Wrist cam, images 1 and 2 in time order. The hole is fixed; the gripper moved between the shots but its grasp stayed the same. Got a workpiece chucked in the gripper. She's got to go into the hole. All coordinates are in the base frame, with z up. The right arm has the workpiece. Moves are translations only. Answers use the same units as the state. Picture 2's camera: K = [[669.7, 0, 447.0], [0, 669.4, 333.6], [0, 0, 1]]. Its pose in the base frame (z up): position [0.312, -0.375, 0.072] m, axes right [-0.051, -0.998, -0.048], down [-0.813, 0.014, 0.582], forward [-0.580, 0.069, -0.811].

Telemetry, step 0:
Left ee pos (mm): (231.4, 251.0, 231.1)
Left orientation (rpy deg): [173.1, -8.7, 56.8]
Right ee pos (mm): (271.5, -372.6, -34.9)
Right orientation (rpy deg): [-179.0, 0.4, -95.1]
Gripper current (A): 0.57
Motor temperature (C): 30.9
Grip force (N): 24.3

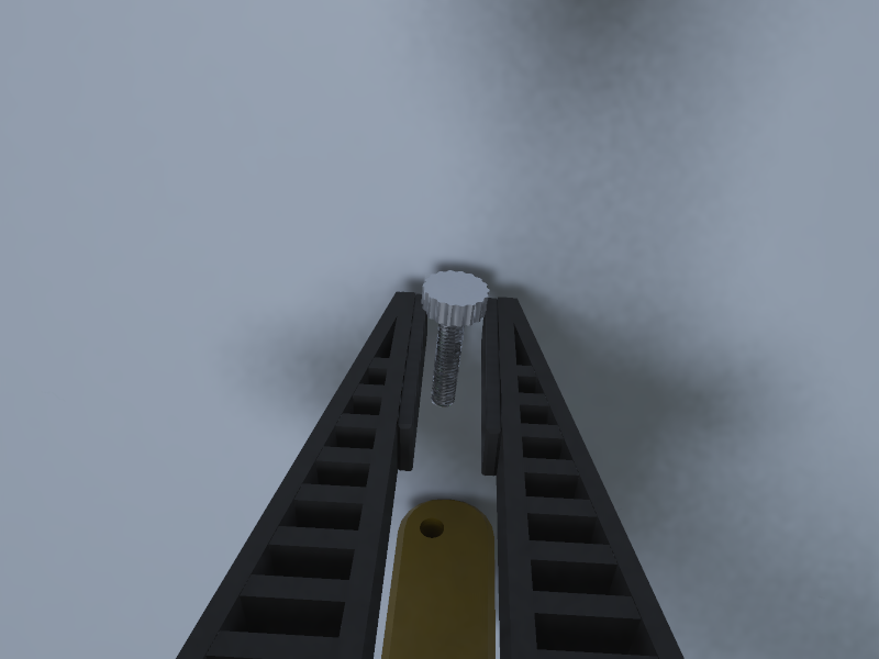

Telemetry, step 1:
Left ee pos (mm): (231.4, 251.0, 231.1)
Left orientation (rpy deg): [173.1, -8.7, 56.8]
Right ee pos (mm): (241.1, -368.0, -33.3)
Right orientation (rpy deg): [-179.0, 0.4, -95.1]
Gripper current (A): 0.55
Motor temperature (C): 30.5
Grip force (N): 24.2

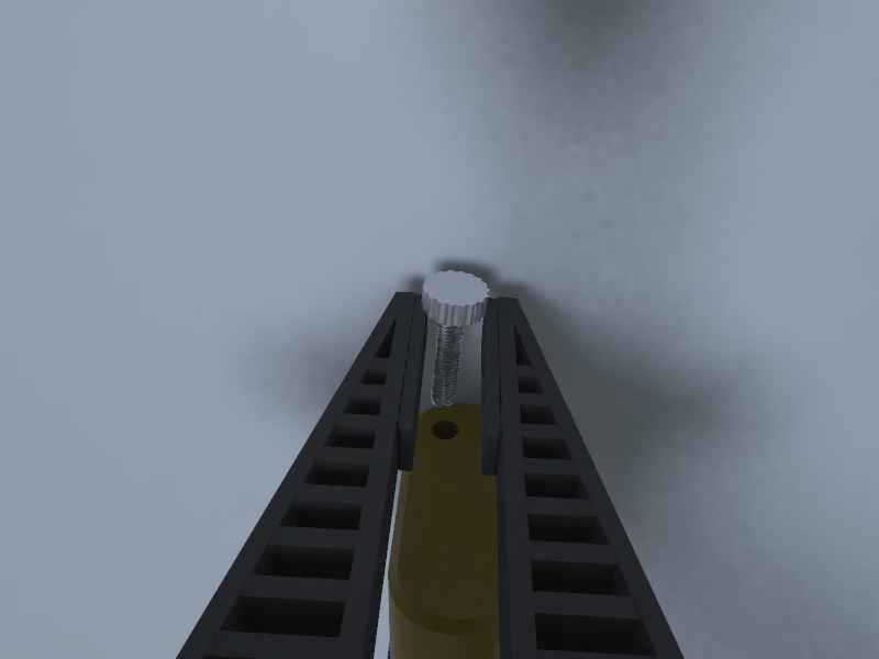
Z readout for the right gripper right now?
-33.3 mm
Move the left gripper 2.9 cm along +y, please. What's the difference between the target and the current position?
(0.0, 29.0, 0.0)
